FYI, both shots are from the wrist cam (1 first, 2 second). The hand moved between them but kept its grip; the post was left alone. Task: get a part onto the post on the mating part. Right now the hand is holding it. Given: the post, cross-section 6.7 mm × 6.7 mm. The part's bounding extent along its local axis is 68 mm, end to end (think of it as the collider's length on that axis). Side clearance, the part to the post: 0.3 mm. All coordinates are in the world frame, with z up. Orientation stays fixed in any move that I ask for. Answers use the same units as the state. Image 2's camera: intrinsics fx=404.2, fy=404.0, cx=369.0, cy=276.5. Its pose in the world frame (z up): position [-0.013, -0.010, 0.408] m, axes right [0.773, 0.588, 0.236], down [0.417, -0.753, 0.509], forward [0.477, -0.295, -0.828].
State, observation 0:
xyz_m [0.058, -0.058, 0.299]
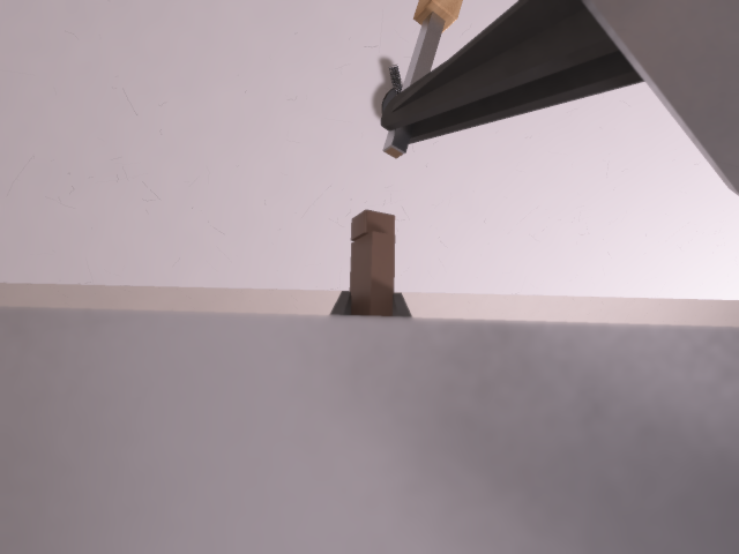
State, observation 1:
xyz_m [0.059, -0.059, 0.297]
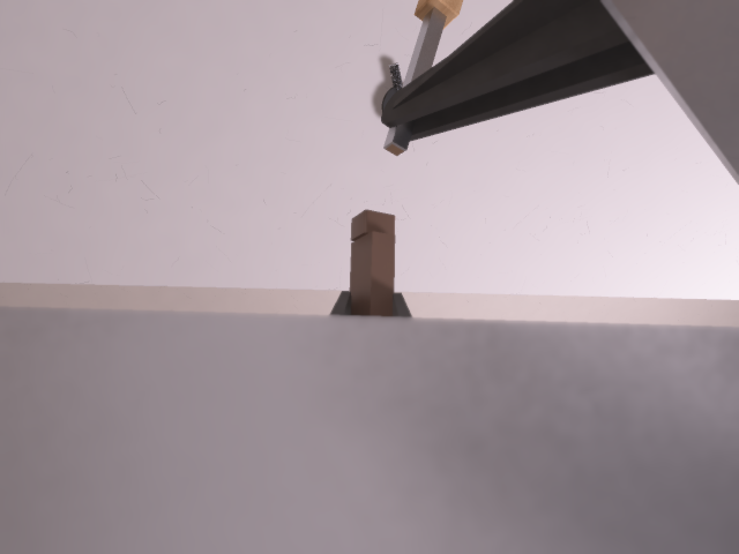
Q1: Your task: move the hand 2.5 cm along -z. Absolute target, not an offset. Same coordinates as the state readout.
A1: [0.059, -0.059, 0.272]
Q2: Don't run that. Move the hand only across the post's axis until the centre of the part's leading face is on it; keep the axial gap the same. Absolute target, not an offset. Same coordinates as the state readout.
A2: [0.061, -0.060, 0.295]
